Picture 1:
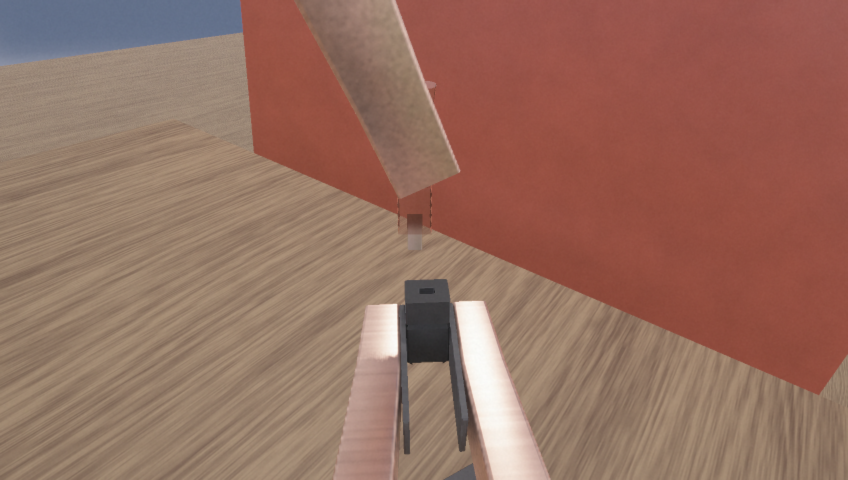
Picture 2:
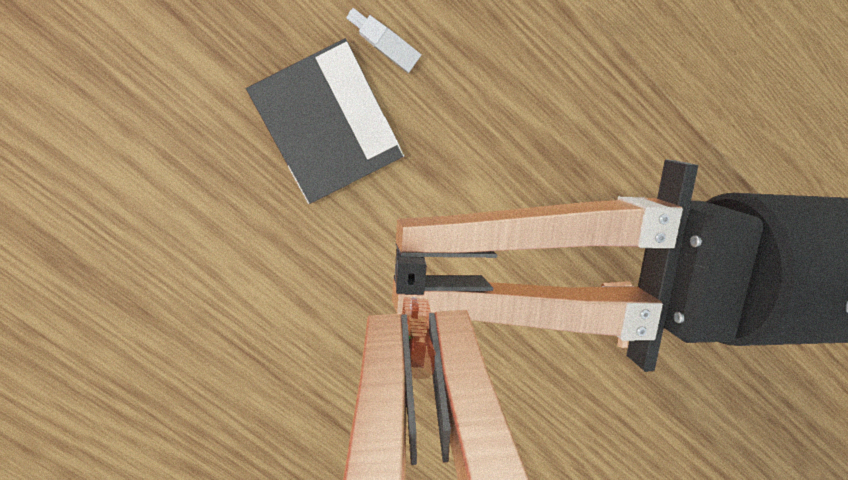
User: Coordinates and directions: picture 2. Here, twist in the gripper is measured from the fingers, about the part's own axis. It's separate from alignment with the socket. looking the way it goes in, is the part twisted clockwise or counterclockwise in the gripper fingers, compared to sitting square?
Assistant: clockwise
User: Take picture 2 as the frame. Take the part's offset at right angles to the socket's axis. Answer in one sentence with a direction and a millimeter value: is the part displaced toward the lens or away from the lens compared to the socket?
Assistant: It is displaced 3 mm away from the lens.
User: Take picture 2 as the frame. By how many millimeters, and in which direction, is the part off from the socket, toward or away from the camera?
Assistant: 3 mm away from the camera
